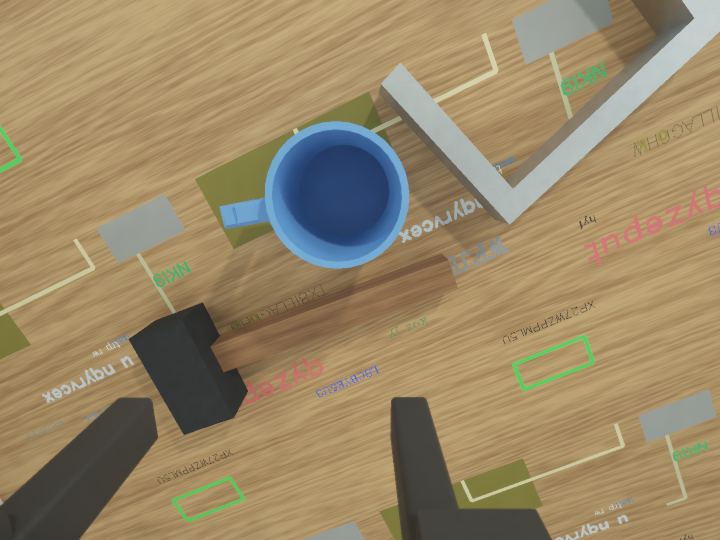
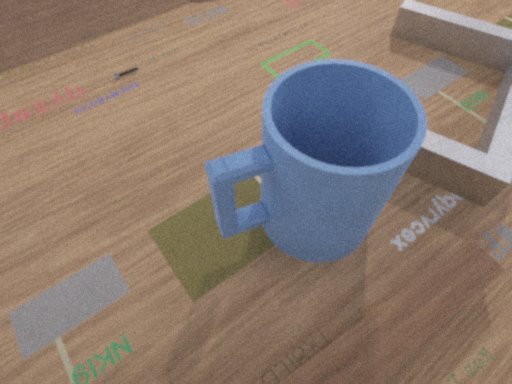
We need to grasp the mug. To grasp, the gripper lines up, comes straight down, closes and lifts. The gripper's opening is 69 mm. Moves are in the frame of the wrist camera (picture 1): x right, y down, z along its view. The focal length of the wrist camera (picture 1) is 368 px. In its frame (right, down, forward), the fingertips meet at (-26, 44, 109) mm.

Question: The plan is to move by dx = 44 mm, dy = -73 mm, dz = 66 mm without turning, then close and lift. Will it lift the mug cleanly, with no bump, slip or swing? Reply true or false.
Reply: false

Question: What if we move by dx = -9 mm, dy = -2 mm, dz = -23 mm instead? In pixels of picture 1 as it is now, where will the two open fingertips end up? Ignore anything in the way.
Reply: (63, 446) and (358, 446)

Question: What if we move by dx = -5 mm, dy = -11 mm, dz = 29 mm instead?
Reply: (185, 356) and (369, 355)

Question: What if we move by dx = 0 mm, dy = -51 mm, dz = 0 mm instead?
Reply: (156, 244) and (390, 243)

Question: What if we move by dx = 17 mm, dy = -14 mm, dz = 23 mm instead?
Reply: (239, 352) and (432, 352)
